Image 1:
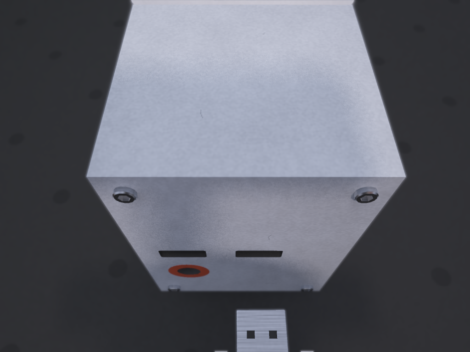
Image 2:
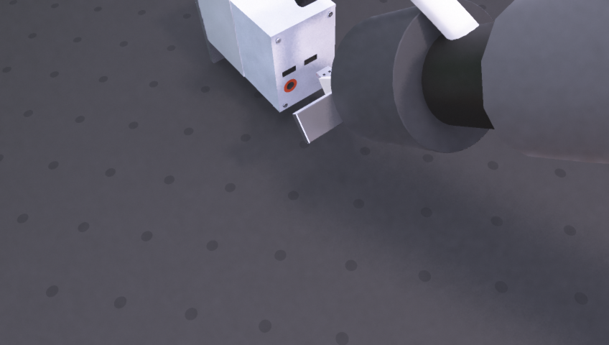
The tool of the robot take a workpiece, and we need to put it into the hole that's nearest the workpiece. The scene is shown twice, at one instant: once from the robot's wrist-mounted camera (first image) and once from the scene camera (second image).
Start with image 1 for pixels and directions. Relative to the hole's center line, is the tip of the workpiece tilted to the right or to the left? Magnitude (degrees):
0°

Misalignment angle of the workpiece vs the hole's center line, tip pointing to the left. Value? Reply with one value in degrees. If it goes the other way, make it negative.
0

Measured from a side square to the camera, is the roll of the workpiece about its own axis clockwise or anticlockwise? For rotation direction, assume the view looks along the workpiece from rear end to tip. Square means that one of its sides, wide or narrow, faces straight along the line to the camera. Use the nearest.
Clockwise

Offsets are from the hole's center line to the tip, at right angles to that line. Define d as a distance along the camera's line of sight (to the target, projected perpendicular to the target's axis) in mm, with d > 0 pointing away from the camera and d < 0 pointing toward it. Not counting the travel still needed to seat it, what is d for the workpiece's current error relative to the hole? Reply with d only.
1.2
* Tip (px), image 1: (260, 311)
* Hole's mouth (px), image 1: (258, 254)
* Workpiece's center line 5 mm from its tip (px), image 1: (261, 332)
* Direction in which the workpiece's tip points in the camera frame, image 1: [-0.01, -0.84, 0.54]
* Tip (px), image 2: (322, 71)
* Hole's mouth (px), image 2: (310, 59)
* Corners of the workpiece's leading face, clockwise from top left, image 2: (315, 72), (328, 65), (328, 69), (316, 76)
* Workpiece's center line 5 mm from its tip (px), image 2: (326, 74)
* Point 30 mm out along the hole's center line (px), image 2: (335, 81)
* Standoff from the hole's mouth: 14.6 mm
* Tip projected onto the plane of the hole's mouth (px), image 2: (310, 60)
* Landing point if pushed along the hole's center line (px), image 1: (258, 255)

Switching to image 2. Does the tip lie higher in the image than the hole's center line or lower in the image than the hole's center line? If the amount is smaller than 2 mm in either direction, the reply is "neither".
neither

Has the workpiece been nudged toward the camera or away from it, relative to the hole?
Away from it

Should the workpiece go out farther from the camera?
No
